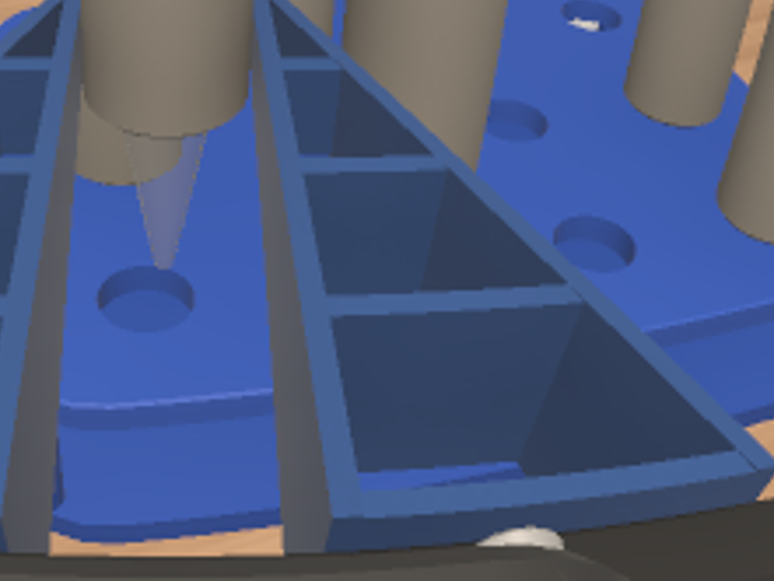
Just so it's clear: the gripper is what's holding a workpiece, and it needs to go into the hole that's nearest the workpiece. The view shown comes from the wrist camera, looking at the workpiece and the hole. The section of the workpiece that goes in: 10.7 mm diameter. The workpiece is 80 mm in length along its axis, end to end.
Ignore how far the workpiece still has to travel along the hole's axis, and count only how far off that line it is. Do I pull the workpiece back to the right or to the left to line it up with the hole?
left
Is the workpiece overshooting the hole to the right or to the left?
right
